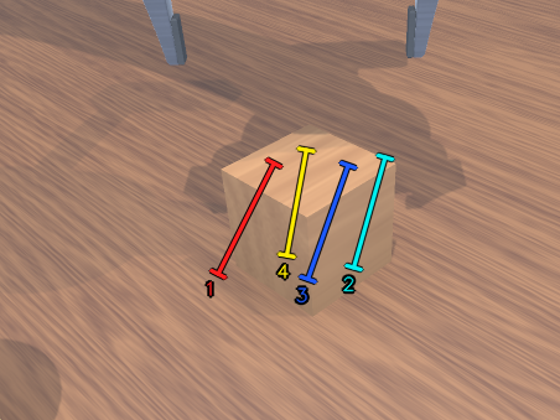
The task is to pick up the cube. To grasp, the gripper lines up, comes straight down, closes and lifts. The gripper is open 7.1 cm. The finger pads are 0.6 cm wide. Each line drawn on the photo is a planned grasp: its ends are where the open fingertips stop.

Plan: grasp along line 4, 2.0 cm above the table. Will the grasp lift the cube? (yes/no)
no
